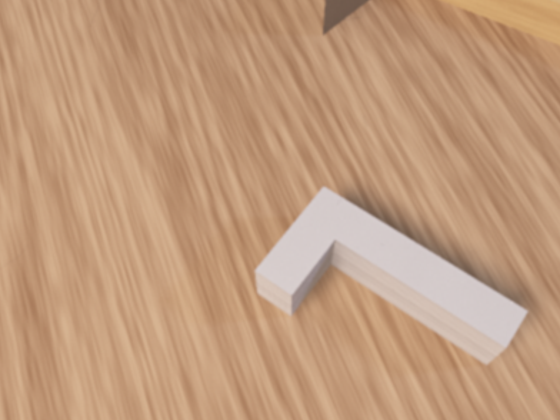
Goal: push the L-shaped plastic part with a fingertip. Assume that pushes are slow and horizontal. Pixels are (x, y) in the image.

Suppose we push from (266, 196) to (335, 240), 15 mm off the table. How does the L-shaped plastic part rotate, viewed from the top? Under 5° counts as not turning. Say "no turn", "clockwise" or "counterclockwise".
no turn
